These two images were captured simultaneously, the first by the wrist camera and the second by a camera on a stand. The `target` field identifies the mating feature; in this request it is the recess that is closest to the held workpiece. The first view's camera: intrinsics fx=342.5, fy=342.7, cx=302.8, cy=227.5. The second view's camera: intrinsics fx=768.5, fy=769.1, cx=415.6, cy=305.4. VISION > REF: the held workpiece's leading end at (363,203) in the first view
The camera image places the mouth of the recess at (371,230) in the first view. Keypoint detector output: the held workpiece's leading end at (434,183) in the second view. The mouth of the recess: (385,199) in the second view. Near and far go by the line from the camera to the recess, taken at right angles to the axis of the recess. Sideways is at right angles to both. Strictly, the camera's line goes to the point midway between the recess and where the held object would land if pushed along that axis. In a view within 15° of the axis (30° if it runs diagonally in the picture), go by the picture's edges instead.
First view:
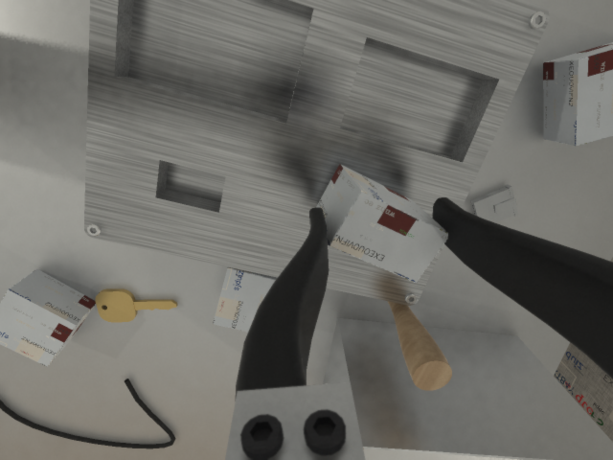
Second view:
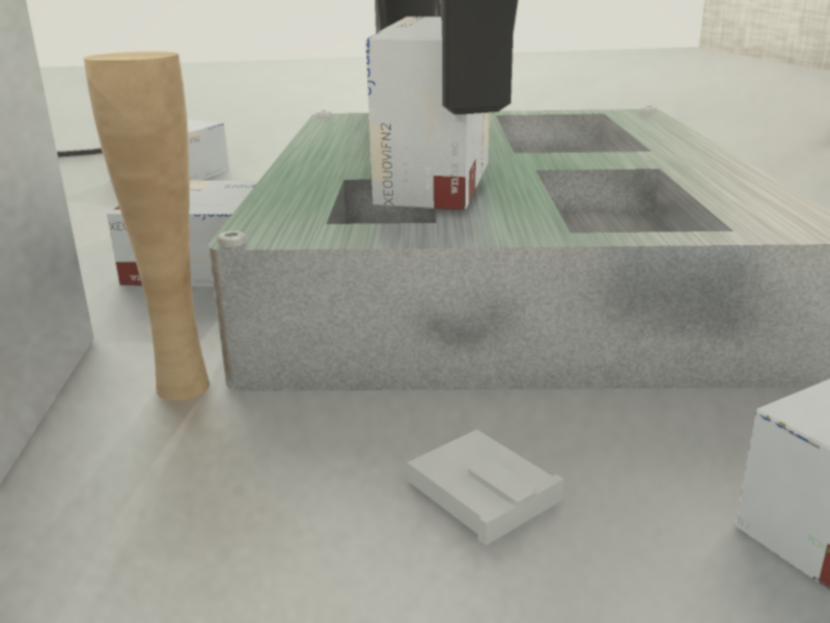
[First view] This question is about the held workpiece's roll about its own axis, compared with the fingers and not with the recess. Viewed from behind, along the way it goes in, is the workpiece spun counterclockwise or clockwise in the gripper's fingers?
clockwise
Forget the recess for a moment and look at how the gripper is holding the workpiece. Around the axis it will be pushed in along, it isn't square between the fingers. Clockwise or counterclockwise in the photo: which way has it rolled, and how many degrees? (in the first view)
clockwise, 31 degrees
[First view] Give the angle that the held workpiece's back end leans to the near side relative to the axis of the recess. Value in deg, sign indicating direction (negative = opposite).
-3
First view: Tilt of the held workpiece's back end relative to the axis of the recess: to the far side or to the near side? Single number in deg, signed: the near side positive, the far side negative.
-3
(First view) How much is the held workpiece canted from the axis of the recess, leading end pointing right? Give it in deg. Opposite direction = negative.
-2
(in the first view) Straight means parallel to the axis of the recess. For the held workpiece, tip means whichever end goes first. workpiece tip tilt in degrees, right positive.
-2
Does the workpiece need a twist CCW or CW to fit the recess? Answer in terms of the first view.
It needs a 12° twist CCW.
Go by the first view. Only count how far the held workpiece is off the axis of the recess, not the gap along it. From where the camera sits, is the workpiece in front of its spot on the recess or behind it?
in front
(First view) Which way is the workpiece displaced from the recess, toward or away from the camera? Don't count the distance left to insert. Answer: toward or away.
toward
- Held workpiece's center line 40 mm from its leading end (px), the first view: (388,237)
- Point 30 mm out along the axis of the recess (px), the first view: (385,256)
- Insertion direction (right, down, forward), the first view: [-0.03, -0.39, 0.92]
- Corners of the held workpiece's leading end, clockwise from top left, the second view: (409,160), (488,163), (465,210), (373,205)
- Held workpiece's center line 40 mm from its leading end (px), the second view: (433,38)
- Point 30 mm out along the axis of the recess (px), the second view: (382,88)
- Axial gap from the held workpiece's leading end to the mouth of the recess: 2.0 mm
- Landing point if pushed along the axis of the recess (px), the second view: (434,189)
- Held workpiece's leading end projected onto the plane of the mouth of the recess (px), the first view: (362,202)
